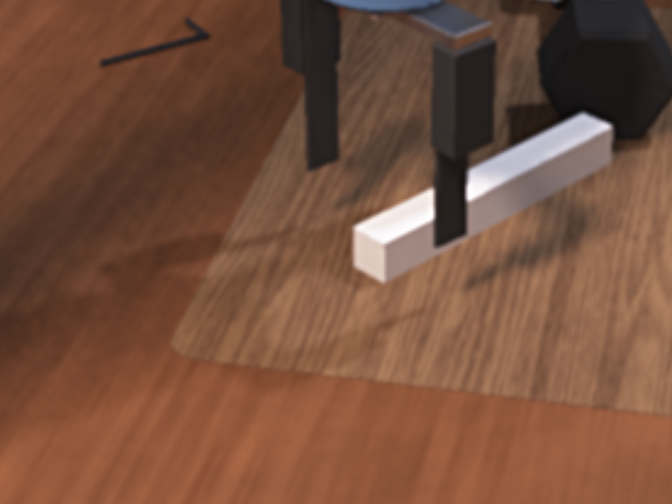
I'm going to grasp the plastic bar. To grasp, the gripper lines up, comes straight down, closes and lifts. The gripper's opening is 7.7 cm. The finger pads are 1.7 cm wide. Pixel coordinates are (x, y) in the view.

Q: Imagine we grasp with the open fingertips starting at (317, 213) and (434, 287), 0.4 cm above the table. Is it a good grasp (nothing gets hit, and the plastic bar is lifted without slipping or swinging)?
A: Yes
